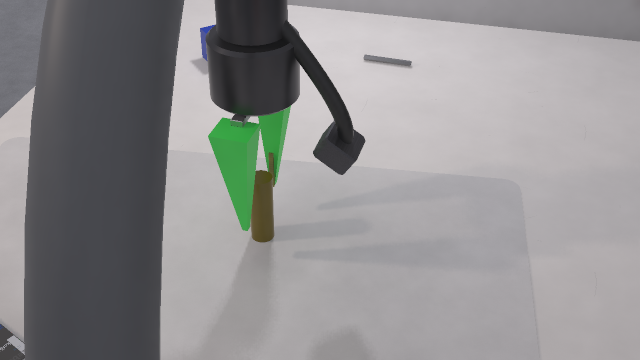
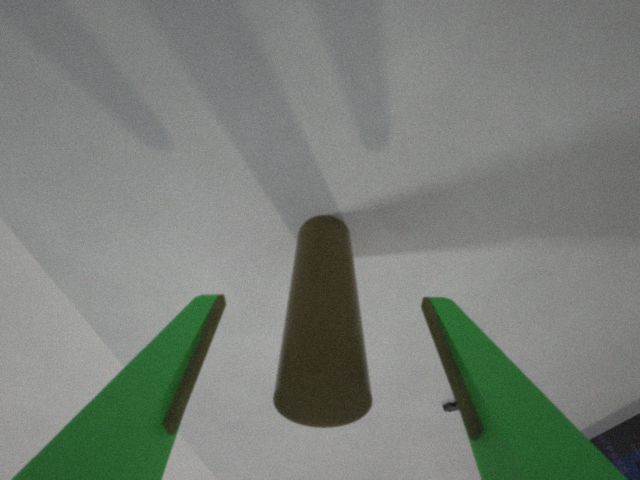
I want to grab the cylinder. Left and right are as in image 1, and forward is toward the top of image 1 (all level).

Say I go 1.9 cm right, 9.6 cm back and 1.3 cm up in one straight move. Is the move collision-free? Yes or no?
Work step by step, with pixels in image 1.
Path of the gripper's tip: (260, 205) to (274, 263)
Height above the table: 3.6 cm to 4.9 cm
After 2.8 cm, a finger hits the cylinder at (269, 172).
Answer: No
